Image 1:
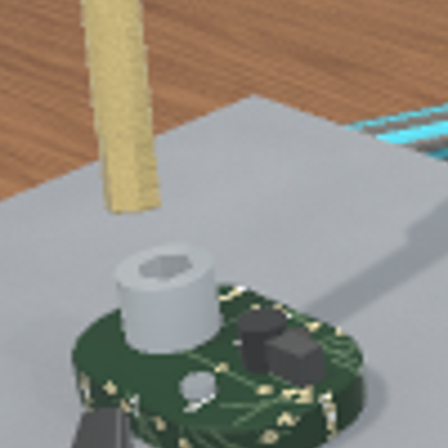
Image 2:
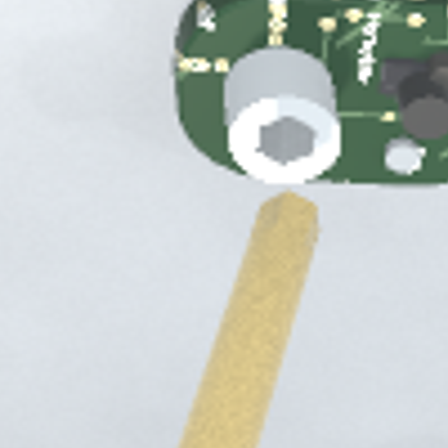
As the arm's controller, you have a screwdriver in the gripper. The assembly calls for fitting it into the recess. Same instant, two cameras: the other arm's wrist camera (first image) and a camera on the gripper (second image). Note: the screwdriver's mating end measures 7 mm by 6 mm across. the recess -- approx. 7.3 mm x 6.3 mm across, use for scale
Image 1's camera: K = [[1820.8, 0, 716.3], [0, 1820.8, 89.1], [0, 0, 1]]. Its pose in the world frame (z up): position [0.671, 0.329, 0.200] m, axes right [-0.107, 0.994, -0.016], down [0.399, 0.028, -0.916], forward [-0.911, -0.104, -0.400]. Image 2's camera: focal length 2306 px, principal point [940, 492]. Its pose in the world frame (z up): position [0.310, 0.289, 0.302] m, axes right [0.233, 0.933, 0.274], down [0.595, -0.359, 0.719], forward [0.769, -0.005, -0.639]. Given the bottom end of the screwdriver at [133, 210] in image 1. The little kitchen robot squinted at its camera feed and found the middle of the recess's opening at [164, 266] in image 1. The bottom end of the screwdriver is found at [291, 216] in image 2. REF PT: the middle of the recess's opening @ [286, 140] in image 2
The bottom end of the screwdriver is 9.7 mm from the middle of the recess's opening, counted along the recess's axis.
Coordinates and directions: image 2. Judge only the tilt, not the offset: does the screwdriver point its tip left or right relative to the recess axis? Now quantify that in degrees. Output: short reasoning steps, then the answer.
Tip at [291, 216]
30 mm back along its center line: [250, 344]
If it were straight, that would be at [318, 401]
The difference has a component of 57.9 px left
At about 10.09 px/mm, that's 57.9 / 10.09 = 5.7 mm
Its back end leans asin(5.7 / 30) = 11° that way, so its tip points right
So: right, 11 degrees
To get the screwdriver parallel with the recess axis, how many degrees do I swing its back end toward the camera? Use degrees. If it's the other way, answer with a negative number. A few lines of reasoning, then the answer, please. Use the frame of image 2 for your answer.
Tip at [291, 216]
30 mm back along its center line: [250, 344]
If it were straight, that would be at [318, 401]
The difference has a component of 54.2 px toward the camera
At about 7.08 px/mm, that's 54.2 / 7.08 = 7.7 mm
Its back end leans asin(7.7 / 30) = 15° that way, so its tip points away from the camera
So: -15
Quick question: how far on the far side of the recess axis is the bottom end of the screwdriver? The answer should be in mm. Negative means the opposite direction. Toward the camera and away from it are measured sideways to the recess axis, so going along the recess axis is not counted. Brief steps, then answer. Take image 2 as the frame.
Image 2: tip at [291, 216], recess at [286, 140]
Image 1: tip at [133, 210], recess at [164, 266]
Let g be the gap along the axis, d the offset away from image 2's camera, and s the offset to the right in image 2
s ≈ -0.6 mm
In image 2 it looks 8.4 mm out along the axis: 0.62 g + 0.79 d = 8.4
In image 1 it looks 7.8 mm out along the axis: 0.89 g - 0.33 d - 0.33 s = 7.8
Solving: g = 9.7 mm, d = 3.0 mm
So: 3.0
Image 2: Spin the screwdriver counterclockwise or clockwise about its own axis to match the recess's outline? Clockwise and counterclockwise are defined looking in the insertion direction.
clockwise
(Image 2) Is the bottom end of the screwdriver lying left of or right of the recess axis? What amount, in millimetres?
left, 0.6 mm
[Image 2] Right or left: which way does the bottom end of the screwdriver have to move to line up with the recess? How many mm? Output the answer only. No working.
right, 0.6 mm
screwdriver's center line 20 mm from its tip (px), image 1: [116, 53]
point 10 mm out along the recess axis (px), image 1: [153, 198]
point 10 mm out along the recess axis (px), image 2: [294, 196]
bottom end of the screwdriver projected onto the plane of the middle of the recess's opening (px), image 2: [283, 162]
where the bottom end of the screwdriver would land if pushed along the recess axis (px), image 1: [144, 276]
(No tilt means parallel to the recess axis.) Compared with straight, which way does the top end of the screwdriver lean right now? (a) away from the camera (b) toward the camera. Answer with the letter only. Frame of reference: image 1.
a
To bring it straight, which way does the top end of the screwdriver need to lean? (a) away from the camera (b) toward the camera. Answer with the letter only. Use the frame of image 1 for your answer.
b
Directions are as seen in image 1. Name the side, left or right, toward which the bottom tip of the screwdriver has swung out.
left
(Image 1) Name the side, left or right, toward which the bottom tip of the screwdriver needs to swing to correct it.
right
